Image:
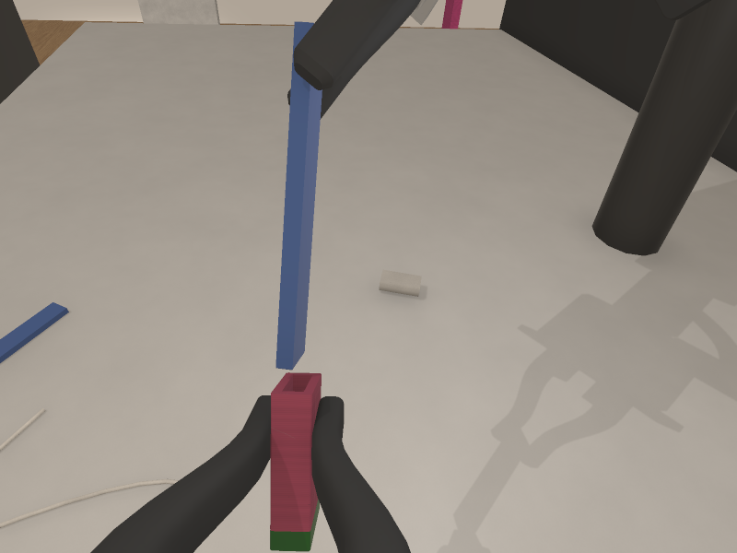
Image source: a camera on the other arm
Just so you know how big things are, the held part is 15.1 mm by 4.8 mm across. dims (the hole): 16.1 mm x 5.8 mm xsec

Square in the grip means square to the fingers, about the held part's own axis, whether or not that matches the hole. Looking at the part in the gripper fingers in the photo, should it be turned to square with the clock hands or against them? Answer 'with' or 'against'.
against
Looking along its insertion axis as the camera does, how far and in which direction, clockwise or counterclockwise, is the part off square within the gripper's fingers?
It's 18° clockwise off square in the fingers.
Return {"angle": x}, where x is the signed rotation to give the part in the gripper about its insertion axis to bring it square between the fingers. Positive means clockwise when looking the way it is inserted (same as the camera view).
{"angle": -18}
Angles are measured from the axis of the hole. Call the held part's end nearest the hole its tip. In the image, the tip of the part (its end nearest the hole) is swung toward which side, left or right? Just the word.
left
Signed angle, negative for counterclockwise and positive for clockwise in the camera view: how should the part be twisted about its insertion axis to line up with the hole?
-4°
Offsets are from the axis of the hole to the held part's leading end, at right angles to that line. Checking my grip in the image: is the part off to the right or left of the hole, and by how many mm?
Left, 2 mm
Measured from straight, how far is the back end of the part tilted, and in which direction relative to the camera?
8°, toward the camera
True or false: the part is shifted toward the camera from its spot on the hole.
False
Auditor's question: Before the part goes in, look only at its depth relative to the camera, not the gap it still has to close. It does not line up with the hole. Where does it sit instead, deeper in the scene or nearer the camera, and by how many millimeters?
Deeper in the scene, 8 mm
